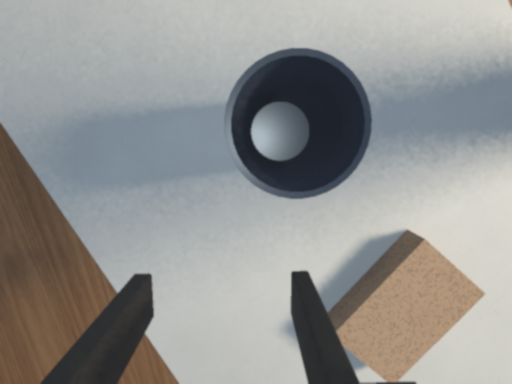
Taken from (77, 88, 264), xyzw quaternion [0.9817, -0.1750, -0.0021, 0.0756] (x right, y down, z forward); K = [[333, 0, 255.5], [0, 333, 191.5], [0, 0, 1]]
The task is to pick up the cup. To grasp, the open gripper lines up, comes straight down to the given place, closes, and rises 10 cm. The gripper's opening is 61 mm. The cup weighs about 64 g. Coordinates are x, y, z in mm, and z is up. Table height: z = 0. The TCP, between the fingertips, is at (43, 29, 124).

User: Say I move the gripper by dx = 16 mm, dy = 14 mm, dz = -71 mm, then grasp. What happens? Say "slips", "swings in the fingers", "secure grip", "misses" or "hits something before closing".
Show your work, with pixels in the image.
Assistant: Open fingertips: (198, 217) and (292, 216)
Their height above the table: 53 mm
Way in: clear.
Between the pads: nothing. They close 9 mm to the side of it.
Answer: misses
